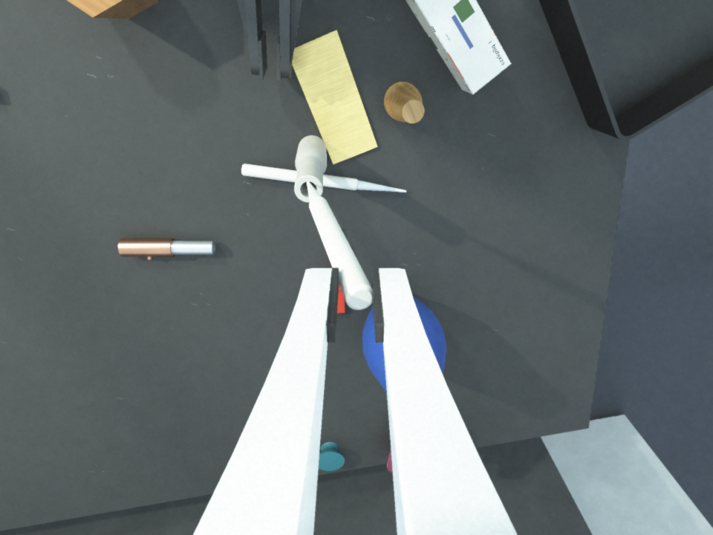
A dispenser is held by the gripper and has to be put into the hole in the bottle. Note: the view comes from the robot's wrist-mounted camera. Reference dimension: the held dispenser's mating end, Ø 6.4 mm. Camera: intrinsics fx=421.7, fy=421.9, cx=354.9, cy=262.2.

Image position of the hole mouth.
[308, 189]

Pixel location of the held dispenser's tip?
[307, 182]

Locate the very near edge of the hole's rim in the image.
[309, 181]

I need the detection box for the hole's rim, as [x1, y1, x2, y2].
[300, 181, 317, 197]

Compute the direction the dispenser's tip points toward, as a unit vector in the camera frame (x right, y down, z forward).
[-0.22, -0.44, 0.87]

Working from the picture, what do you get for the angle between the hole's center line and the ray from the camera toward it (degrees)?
19

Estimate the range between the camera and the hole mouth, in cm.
21.6 cm

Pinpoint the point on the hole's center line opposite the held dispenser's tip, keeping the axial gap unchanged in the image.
[308, 191]

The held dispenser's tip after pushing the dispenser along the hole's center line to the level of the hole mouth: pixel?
[308, 180]

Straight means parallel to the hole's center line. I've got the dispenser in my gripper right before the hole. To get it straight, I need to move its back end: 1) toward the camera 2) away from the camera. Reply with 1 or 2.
2

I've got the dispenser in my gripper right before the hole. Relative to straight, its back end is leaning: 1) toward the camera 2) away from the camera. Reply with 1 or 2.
1

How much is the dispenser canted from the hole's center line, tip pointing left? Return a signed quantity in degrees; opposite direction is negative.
9

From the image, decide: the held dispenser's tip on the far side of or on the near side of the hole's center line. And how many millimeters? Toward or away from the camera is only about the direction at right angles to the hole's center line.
4.6 mm to the near side
